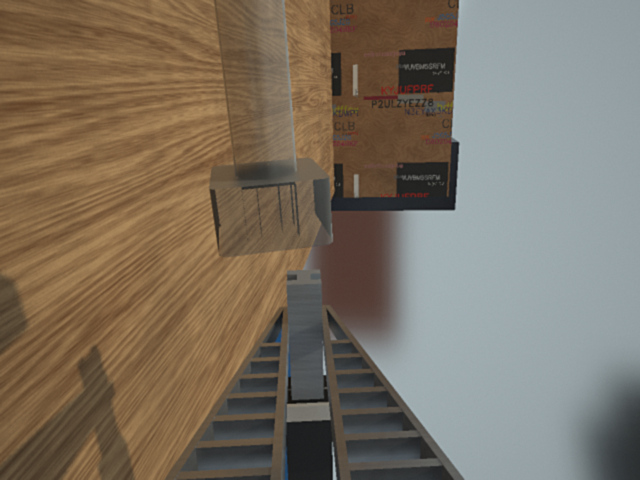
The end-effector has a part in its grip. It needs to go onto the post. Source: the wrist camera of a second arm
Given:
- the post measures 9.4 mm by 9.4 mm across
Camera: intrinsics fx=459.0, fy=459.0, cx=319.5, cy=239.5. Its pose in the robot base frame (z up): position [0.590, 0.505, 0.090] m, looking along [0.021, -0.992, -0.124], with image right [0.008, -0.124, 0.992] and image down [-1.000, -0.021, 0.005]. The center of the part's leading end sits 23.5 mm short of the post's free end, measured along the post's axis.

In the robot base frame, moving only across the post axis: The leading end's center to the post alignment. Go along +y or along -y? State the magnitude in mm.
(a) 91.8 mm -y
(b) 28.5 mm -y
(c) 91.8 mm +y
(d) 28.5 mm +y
b

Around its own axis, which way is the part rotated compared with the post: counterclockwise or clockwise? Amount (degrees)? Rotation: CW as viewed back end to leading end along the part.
counterclockwise, 8.5 deg

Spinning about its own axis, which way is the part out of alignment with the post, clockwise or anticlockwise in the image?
It's out anticlockwise.

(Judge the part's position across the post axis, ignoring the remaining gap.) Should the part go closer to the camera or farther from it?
Farther

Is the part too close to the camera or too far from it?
Too close

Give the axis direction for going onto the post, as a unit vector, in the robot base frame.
[-0.93, -0.36, -0.02]

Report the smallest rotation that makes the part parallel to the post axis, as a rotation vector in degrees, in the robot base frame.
[1, -2, -1]

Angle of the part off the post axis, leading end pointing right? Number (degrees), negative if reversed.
+2.1

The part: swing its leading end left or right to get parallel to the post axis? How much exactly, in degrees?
left, 2.1 deg

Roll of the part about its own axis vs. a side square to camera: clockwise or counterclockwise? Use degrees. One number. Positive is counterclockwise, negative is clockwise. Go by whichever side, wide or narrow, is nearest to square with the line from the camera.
+3.8
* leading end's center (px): (272, 232)
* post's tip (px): (303, 276)
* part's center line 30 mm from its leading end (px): (256, 69)
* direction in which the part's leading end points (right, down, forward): [0.05, 0.93, 0.36]
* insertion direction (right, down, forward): [0.02, 0.94, 0.34]
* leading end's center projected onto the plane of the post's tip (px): (278, 336)
